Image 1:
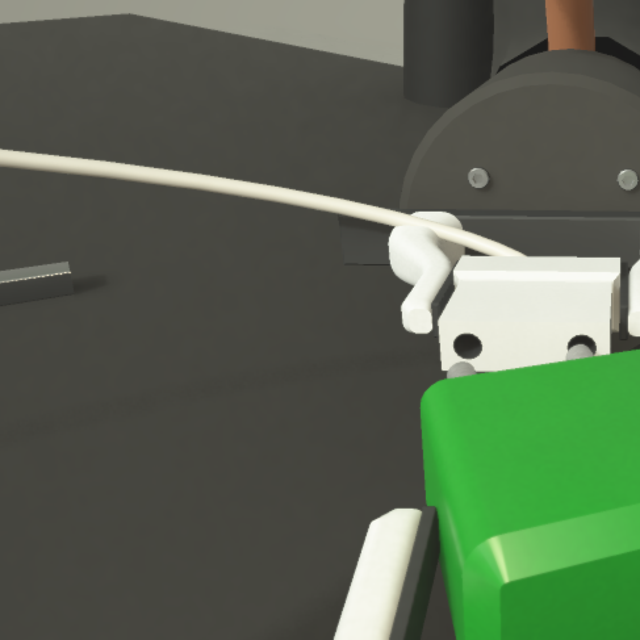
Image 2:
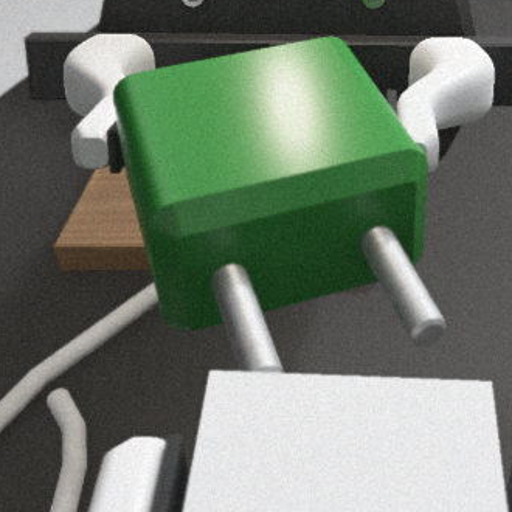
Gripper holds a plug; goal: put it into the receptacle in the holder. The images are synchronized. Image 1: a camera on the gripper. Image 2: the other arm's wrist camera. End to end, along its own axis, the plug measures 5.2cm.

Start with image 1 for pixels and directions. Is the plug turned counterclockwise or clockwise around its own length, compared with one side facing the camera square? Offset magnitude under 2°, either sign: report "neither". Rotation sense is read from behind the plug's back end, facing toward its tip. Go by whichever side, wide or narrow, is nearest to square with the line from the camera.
clockwise
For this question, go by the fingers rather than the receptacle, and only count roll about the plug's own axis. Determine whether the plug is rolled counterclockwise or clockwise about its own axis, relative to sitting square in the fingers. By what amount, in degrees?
0°
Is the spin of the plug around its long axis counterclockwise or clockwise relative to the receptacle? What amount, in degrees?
clockwise, 1°
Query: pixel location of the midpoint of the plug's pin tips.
[520, 363]
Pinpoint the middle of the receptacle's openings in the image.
[524, 347]
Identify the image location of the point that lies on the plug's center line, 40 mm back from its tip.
[607, 530]
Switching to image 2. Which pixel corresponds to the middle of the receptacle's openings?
[349, 404]
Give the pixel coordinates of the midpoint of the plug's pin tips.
[350, 358]
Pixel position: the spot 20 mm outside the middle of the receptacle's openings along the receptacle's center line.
[354, 264]
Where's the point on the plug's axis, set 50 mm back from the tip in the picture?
[236, 111]
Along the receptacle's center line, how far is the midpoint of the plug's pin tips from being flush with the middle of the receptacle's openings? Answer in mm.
5.8 mm
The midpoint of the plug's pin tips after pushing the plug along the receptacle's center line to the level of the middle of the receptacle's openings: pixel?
[348, 404]
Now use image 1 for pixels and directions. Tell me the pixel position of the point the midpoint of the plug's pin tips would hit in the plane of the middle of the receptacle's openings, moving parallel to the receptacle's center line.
[525, 346]
